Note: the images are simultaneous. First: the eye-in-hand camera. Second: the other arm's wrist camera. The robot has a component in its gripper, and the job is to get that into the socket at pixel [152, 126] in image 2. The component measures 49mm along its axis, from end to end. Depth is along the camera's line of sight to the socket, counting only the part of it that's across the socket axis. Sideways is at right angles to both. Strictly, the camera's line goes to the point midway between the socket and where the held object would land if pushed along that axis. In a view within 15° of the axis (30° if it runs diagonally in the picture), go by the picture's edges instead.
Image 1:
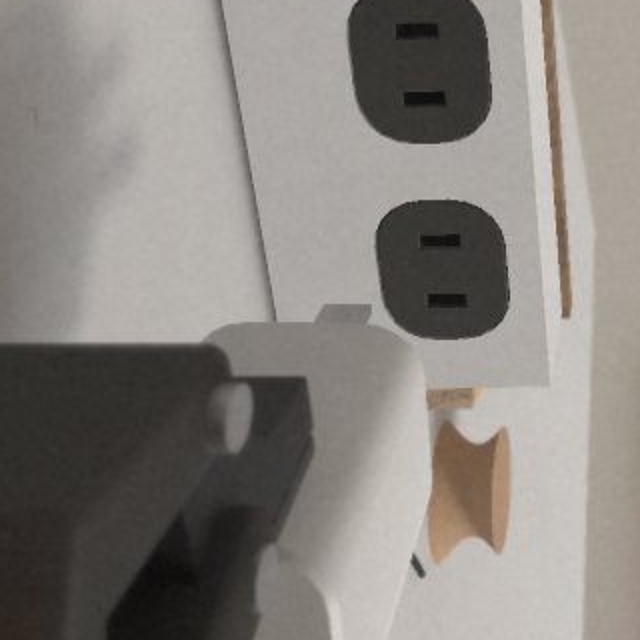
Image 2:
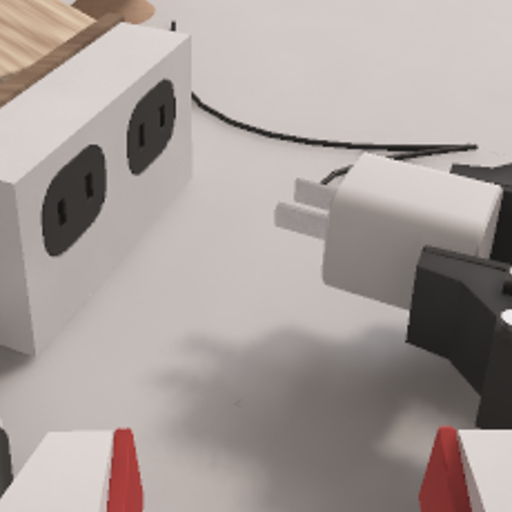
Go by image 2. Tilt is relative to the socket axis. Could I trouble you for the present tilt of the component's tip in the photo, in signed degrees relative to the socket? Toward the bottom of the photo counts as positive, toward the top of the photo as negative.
-1.7°
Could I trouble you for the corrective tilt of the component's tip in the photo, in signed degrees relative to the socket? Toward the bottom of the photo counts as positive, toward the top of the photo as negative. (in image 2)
+1.7°
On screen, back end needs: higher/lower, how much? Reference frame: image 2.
Higher, 1.7°
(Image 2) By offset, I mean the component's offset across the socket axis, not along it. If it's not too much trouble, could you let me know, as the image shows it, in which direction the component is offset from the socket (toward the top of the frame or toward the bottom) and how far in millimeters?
Toward the bottom of the frame, 11.3 mm
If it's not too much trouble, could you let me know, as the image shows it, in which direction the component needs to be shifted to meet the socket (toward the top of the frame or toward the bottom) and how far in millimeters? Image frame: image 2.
Toward the top of the frame, 11.3 mm
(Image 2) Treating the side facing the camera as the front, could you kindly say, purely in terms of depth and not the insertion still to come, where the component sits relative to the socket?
In front of it
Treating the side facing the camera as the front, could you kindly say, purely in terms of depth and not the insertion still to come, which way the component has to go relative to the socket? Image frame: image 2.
Toward the back
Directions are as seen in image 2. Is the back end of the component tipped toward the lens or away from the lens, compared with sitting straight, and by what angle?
Toward the lens, 2.0°
